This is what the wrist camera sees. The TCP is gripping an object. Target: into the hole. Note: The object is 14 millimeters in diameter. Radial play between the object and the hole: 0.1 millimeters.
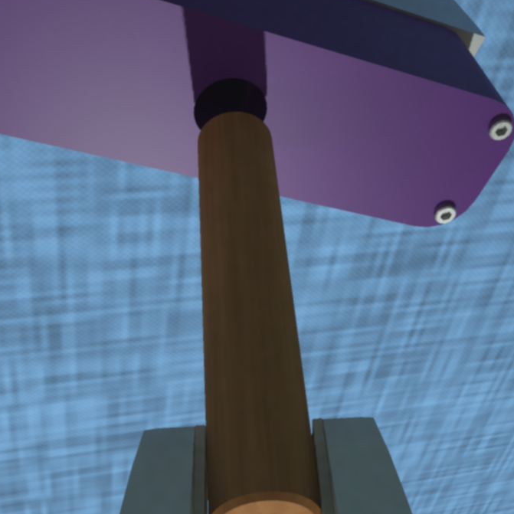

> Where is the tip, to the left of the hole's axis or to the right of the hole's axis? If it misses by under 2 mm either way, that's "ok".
ok
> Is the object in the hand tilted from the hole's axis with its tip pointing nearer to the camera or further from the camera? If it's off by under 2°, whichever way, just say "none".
none
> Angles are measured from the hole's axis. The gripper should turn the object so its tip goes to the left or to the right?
So the tip goes to the left.
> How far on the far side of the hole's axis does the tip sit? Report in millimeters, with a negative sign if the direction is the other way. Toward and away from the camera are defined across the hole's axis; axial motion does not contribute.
+2.3
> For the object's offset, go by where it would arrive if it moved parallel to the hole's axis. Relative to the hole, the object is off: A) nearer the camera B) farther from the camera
B
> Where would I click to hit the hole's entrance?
(230, 110)
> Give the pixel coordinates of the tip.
(234, 140)
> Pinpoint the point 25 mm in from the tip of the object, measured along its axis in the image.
(241, 229)
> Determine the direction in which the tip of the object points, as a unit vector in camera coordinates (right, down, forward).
[-0.07, -0.70, 0.71]
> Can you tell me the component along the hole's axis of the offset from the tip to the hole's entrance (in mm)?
6.6
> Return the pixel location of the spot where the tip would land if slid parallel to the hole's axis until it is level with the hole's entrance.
(230, 121)
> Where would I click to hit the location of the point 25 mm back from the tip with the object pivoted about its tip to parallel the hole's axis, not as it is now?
(255, 225)
